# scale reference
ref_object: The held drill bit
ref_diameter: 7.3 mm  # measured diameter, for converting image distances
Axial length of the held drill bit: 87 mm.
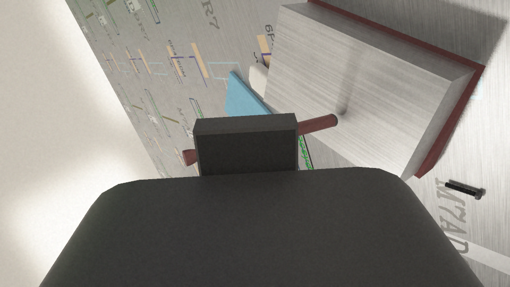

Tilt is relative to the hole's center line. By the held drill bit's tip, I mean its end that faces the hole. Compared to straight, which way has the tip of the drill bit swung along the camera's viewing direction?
Toward the camera
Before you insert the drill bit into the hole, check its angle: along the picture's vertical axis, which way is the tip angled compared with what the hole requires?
Down
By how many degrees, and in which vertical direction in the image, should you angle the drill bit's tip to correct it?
7° up
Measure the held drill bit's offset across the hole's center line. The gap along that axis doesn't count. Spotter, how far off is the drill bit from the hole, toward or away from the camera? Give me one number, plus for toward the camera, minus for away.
+4 mm
